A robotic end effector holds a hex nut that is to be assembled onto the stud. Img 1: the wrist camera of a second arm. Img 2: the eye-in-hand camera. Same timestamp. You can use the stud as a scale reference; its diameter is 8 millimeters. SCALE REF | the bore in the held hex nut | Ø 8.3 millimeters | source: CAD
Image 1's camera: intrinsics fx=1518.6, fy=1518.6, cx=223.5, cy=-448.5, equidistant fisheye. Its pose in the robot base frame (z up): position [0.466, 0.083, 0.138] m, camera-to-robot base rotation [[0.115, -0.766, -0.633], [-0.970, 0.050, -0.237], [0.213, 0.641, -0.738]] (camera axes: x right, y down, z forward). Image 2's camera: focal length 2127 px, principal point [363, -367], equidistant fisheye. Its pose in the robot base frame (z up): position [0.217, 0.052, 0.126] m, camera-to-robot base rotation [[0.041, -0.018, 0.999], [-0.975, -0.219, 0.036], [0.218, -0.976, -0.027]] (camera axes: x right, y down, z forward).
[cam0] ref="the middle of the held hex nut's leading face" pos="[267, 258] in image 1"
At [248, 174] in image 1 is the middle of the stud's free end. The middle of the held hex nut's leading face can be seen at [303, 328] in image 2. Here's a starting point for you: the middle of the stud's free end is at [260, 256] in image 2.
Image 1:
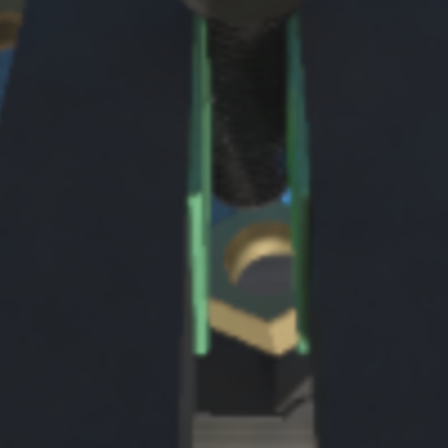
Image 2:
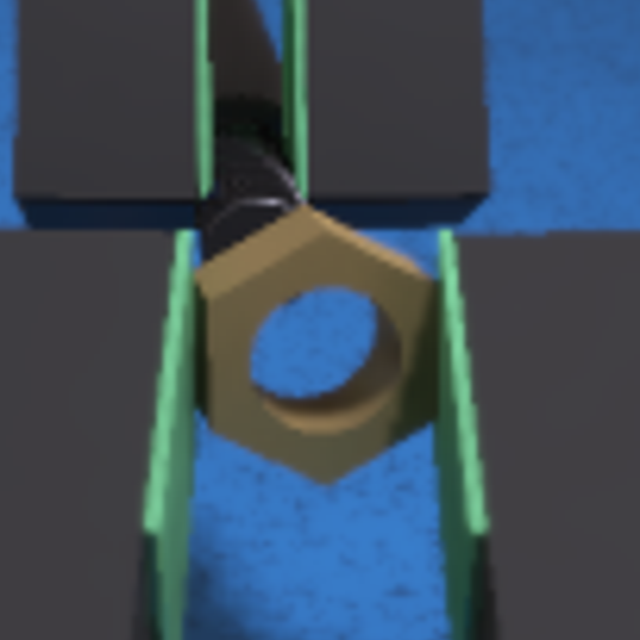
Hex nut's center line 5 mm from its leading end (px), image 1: [273, 280]
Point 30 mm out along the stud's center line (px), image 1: [251, 319]
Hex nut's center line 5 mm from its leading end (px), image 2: [320, 352]
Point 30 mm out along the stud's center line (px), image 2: [289, 397]
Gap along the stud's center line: 16.4 mm
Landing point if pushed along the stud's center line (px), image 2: [285, 258]
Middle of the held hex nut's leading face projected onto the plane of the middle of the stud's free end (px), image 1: [267, 172]
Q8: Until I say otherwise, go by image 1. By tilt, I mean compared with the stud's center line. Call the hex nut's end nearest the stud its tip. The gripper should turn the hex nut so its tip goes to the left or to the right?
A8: So the tip goes to the right.
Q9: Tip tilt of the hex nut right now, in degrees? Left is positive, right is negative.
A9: +7°
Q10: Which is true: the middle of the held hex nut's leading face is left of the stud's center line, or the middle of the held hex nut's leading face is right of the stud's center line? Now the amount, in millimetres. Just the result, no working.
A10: Right, 1.6 mm
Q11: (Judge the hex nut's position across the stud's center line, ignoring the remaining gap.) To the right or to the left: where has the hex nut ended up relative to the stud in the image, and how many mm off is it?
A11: To the right, 1.6 mm
